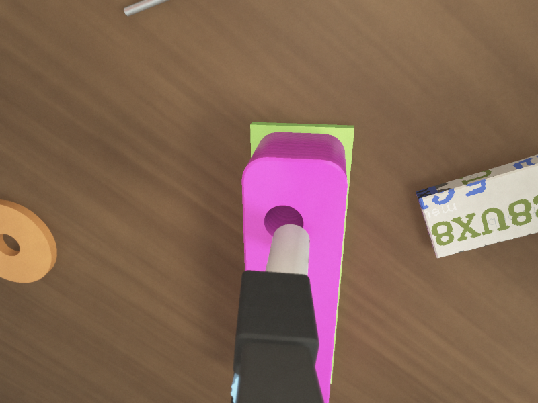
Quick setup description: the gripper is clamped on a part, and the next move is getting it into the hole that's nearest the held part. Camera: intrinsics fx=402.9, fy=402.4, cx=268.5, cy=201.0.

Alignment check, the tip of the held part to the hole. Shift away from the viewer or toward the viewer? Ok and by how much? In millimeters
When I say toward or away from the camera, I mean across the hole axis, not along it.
toward, 4.4 mm
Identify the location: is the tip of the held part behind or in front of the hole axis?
behind
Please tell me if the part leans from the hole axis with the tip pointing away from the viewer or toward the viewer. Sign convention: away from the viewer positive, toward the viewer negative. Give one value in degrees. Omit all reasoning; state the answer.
-1
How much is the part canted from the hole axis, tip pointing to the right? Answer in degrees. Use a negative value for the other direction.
-1
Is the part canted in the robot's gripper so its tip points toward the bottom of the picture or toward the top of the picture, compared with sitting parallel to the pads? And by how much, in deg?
up, 1 degree
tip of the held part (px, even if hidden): (291, 238)
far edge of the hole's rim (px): (280, 239)
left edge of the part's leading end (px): (275, 235)
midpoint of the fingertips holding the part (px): (268, 332)
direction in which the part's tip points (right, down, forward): [0.13, -0.44, 0.89]
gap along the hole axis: 1.4 mm
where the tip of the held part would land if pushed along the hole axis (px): (291, 236)
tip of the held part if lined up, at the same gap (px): (283, 225)
